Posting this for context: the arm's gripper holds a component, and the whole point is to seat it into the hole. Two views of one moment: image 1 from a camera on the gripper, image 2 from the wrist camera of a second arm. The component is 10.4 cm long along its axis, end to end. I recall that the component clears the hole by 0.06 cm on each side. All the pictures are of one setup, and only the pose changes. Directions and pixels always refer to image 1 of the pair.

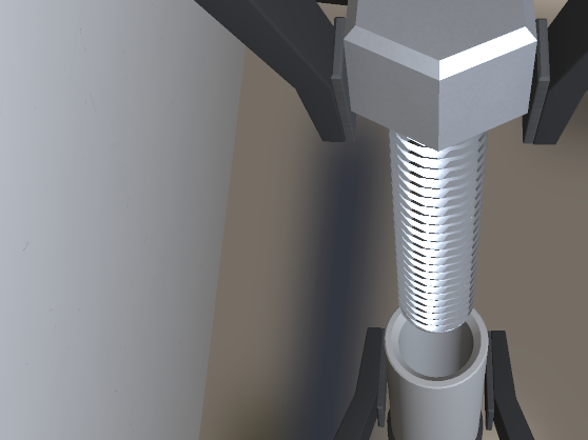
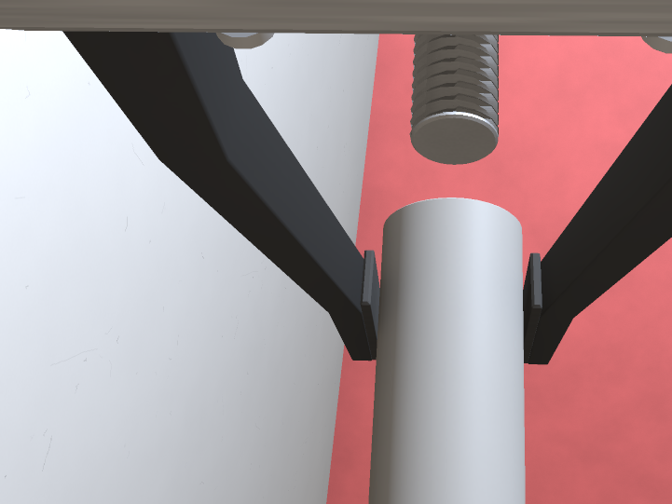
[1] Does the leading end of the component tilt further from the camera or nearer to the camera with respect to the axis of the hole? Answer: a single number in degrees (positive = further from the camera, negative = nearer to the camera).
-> 0

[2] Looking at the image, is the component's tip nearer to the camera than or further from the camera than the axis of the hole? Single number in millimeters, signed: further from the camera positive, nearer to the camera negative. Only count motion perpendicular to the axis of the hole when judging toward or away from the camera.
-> 0.0

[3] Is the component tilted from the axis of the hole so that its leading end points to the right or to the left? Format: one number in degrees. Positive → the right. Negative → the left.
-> 0

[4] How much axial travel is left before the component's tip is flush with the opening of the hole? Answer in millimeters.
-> 21.6 mm

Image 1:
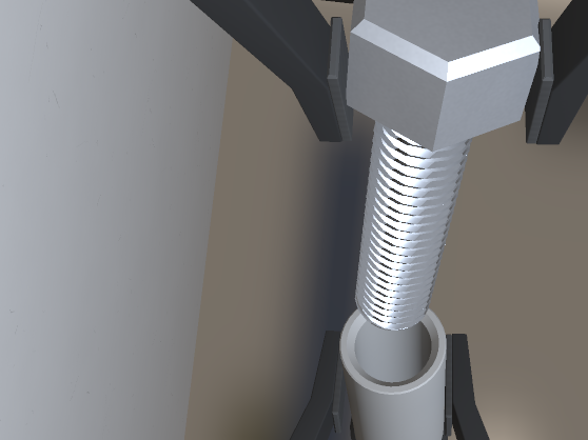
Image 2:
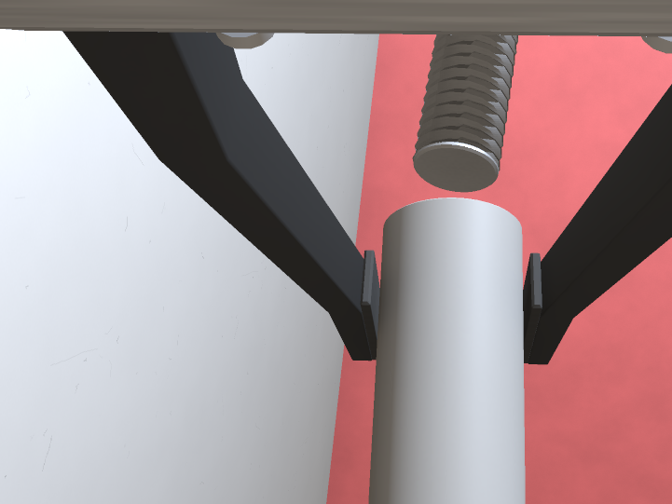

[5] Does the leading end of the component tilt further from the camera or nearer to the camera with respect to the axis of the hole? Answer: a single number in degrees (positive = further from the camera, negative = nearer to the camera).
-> +1

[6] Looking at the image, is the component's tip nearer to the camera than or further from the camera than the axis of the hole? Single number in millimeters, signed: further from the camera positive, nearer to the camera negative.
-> +4.2

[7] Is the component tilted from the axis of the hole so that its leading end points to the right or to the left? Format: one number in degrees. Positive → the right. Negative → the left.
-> -7

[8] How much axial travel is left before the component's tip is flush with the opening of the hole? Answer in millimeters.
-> 16.9 mm
